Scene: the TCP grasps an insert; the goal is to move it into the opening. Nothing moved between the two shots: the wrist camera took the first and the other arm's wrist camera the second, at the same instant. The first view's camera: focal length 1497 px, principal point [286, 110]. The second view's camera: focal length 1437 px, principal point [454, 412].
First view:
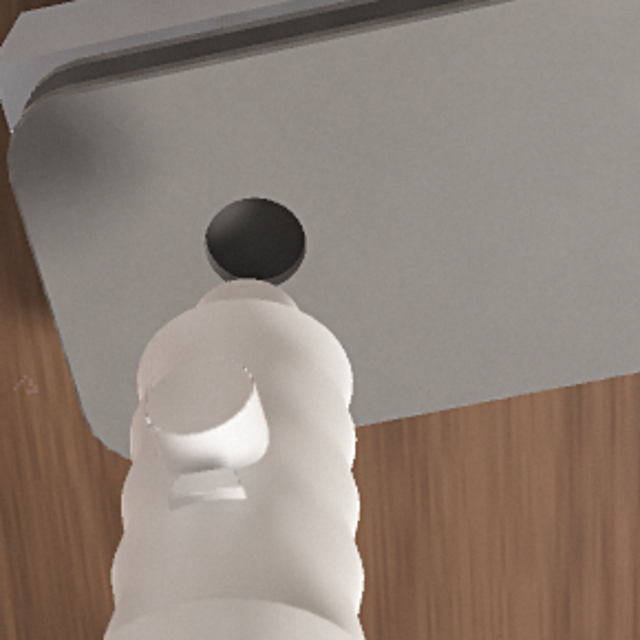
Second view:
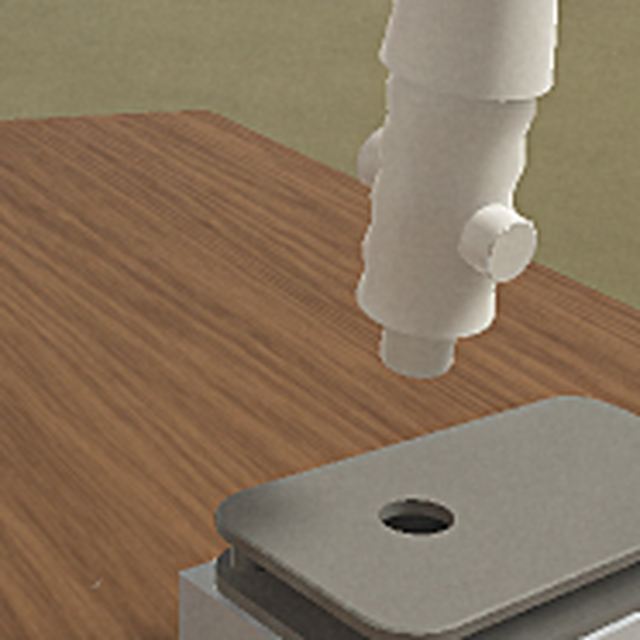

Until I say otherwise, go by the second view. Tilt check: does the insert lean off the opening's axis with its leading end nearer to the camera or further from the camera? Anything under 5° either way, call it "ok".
Further

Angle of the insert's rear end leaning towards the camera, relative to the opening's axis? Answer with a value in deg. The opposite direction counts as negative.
9

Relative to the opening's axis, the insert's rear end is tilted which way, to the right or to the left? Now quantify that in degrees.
Right, 5°

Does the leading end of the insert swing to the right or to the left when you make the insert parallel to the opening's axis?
Right

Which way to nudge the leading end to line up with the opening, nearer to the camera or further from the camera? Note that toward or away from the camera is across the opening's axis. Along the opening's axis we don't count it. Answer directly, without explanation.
Nearer

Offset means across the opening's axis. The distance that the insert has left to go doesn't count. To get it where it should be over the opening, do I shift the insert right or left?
right

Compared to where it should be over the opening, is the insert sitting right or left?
left
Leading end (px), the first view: [247, 320]
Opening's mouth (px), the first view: [255, 244]
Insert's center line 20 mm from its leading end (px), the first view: [241, 489]
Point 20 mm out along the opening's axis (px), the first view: [251, 342]
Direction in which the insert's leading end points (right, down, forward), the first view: [0.00, -0.51, 0.86]
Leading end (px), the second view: [414, 359]
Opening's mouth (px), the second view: [416, 516]
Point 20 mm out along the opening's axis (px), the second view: [426, 377]
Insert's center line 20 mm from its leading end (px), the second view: [439, 218]
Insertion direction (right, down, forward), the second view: [-0.08, 0.92, 0.39]
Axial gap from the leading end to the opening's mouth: 21.3 mm
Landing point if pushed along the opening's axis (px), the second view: [404, 508]
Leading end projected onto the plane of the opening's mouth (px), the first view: [252, 218]

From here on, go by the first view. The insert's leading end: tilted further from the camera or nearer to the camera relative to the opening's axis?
Nearer

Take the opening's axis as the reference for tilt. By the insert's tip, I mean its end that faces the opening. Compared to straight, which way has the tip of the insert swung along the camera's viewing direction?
Toward the camera
